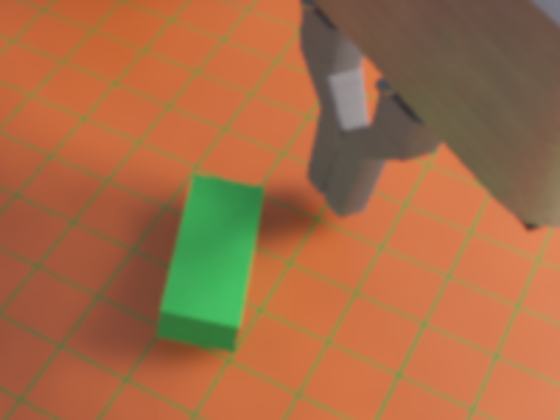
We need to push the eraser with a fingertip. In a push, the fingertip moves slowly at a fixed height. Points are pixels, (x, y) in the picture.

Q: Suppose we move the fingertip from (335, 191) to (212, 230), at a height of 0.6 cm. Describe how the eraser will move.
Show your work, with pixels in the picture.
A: In the picture, it goes mostly left.
The center of mass is at (212, 259).
The push's line passes above the center of mass.
Pushing left, above the center of mass, turns it counterclockwise.
Answer: It slides, and turns counterclockwise by about 25° (seen from above).
